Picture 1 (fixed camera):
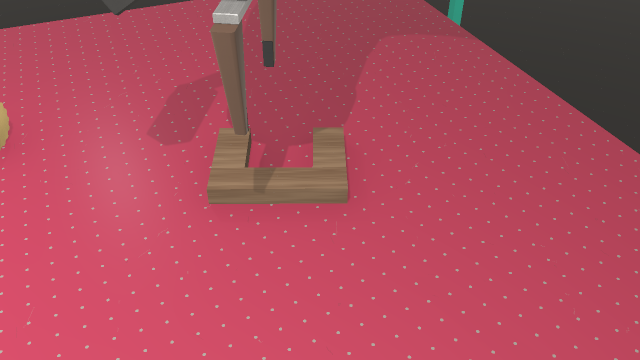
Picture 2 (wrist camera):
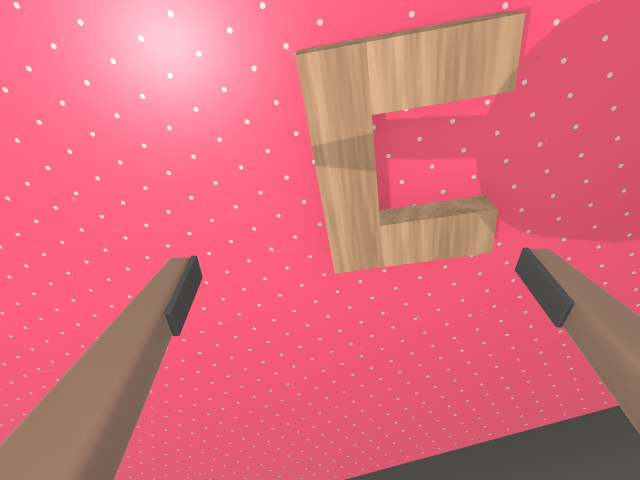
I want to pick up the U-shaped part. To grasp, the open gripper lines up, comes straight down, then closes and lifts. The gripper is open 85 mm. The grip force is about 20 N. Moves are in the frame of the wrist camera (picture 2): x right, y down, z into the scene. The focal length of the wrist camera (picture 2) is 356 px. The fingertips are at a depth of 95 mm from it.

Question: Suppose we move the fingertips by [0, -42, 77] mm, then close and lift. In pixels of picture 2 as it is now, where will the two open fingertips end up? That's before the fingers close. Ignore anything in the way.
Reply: [252, 167] and [429, 163]

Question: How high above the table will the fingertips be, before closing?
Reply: 3 mm

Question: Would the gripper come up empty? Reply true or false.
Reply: false
